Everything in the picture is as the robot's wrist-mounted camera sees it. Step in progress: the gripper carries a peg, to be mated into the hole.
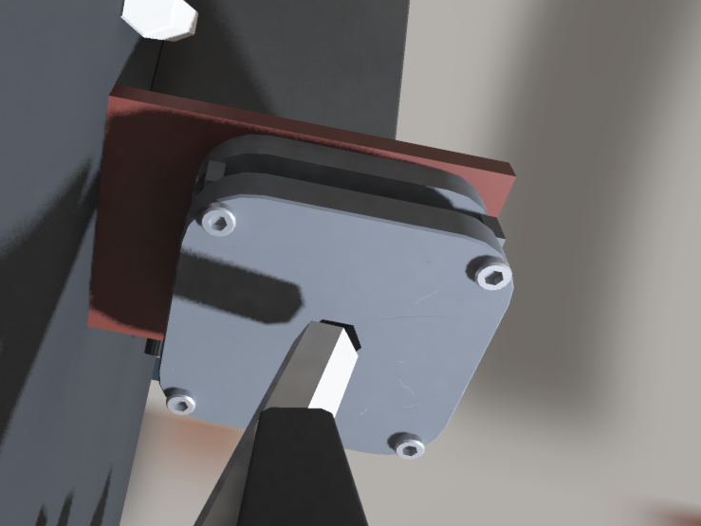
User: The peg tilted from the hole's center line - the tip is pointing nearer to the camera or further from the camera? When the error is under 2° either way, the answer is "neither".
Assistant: further
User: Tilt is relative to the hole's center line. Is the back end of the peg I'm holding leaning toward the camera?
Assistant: Yes.
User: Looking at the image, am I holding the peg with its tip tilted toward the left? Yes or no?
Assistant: No
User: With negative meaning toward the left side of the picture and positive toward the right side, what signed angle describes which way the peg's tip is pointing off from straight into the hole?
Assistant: +16°
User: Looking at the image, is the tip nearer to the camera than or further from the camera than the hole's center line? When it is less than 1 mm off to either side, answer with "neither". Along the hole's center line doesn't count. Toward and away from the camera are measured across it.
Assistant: nearer
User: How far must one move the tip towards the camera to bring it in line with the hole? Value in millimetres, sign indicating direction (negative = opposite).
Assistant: -6.2
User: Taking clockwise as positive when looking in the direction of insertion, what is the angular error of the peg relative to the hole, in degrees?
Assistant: -12°
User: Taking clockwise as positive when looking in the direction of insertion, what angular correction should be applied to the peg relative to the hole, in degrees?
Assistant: 12°
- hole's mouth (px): (331, 341)
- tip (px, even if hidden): (326, 346)
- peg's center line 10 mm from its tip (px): (309, 382)
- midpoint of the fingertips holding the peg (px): (295, 451)
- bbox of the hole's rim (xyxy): [301, 319, 360, 362]
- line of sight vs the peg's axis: 36°
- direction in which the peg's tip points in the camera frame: [0.37, -0.32, 0.87]
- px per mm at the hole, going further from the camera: 4.2
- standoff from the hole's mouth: 7.5 mm
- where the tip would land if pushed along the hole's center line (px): (324, 315)
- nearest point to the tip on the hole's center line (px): (332, 373)
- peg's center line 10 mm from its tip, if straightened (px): (328, 394)
